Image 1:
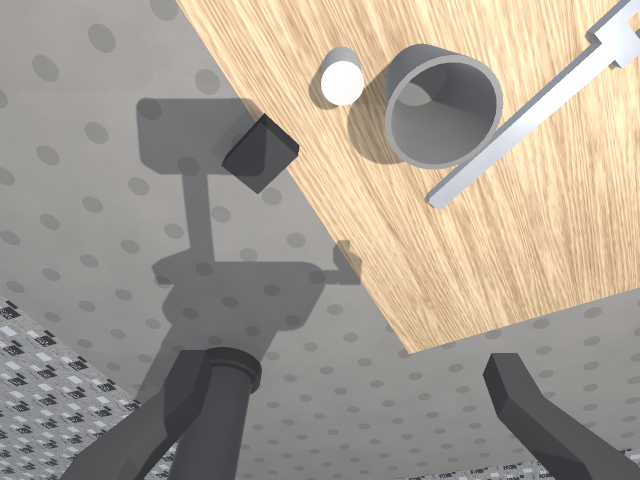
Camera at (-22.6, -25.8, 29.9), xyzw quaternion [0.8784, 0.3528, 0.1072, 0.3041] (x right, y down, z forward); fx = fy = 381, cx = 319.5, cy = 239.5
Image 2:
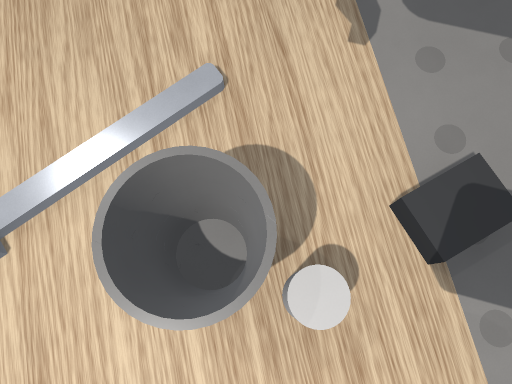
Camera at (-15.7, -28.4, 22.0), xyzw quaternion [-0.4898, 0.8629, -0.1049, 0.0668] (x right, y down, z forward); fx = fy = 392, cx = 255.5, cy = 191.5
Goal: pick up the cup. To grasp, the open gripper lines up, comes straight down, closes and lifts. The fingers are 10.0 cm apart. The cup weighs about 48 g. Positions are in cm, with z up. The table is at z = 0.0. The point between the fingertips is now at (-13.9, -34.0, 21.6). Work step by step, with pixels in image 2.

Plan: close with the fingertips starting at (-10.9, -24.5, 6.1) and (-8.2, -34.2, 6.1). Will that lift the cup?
Open fingertips: (120, 236) and (286, 77)
Their height above the table: 6.1 cm
Way in: a finger hits the cup at (103, 250).
Answer: No.
